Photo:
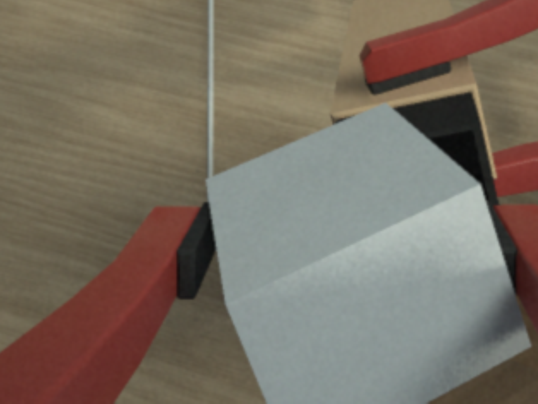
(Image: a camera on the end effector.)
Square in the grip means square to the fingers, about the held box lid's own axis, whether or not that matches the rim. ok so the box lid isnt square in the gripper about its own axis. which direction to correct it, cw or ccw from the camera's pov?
cw
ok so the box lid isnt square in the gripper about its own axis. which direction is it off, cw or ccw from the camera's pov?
ccw
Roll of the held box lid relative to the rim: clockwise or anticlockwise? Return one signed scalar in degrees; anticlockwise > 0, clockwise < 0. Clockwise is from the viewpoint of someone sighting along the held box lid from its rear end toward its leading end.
4.1
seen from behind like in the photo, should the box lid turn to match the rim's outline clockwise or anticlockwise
clockwise
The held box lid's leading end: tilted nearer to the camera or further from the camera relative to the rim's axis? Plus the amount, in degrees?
8.3° further
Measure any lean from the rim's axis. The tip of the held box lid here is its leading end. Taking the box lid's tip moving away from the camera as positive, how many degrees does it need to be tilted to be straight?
-8.3°
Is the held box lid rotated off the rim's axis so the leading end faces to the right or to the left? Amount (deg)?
18.3° left
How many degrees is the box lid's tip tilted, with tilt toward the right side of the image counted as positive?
-18.3°
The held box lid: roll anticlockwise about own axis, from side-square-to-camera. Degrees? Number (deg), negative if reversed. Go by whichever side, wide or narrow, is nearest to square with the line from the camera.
-7.5
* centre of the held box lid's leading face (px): [320, 200]
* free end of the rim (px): [416, 183]
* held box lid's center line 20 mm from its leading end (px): [356, 265]
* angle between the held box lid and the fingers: 15.4°
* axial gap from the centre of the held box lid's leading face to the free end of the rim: 7.6 mm
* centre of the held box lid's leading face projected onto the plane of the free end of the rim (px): [325, 175]
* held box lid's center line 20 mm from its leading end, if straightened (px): [304, 287]
